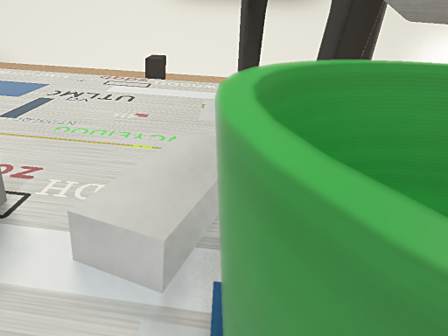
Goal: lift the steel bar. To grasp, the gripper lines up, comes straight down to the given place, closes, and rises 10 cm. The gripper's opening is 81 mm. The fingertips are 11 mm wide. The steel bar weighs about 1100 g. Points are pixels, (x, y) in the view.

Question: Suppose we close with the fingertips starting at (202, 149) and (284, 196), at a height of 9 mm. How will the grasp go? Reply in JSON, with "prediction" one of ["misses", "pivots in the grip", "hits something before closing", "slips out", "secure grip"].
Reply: {"prediction": "slips out"}
